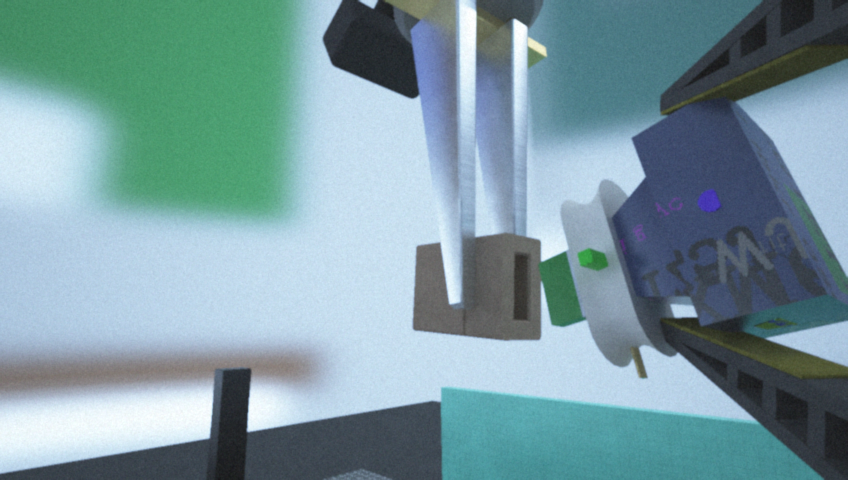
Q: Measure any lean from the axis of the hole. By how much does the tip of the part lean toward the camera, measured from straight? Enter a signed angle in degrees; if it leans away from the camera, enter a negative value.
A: 3°

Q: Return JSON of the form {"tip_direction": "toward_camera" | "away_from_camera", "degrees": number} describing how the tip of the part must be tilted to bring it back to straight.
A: {"tip_direction": "away_from_camera", "degrees": 3}

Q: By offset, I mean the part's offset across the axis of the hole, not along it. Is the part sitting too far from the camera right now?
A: No

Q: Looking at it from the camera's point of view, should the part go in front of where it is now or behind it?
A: behind

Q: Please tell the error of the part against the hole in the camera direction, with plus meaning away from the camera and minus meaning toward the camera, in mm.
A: -9.4 mm

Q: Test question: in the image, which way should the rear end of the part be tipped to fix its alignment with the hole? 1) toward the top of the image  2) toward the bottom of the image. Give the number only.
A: 2

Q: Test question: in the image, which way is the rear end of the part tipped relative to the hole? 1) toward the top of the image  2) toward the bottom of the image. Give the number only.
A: 1

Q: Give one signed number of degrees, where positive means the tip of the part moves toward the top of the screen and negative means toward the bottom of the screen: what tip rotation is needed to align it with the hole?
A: 18

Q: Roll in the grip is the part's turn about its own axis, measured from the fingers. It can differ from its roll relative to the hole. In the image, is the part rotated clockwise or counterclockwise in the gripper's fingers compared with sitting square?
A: clockwise

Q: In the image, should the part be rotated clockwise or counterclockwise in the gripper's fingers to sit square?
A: counterclockwise

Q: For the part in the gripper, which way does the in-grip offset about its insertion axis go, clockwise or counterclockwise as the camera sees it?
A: clockwise

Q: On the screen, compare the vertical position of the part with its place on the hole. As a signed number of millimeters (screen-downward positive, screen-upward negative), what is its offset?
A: +2.5 mm

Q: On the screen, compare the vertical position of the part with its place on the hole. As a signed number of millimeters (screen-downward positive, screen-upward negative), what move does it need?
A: -2.5 mm

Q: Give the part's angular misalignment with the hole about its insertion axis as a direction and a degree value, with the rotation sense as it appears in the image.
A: clockwise 5 deg
